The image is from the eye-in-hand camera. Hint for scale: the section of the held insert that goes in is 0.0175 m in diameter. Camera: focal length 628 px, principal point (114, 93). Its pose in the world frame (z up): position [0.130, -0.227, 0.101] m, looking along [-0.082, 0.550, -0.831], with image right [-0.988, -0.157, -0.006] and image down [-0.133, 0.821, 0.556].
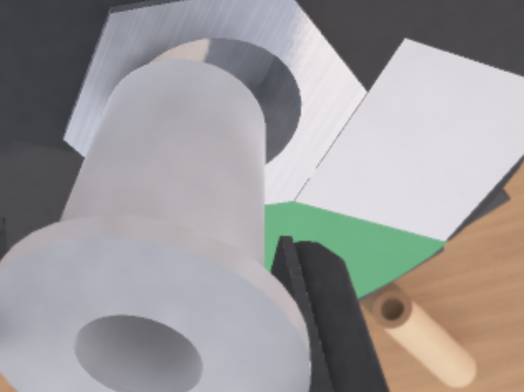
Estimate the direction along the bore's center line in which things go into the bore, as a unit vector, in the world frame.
[0.00, 0.00, -1.00]
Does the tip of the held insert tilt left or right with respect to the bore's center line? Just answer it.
Right
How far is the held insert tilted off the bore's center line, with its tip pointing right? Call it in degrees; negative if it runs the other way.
11
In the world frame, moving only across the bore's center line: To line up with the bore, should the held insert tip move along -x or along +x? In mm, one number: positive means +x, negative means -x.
-3.3
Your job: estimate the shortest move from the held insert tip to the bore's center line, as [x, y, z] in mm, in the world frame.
[-3.3, -0.5, 0.0]
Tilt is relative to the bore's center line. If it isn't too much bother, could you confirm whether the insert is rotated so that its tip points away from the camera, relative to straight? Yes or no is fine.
Yes
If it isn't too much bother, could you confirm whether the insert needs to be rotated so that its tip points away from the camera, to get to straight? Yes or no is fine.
No
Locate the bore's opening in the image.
(211, 116)
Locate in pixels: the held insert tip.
(182, 129)
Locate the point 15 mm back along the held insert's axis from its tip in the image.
(163, 225)
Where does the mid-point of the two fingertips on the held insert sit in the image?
(140, 243)
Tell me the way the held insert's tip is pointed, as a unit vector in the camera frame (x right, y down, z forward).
[0.20, -0.52, 0.83]
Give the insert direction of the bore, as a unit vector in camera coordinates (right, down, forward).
[0.01, -0.56, 0.83]
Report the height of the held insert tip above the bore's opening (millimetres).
2.4
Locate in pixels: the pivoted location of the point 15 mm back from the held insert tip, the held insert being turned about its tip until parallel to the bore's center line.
(197, 231)
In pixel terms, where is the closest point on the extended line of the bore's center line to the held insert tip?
(213, 129)
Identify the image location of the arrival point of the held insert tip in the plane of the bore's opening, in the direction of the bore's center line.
(181, 116)
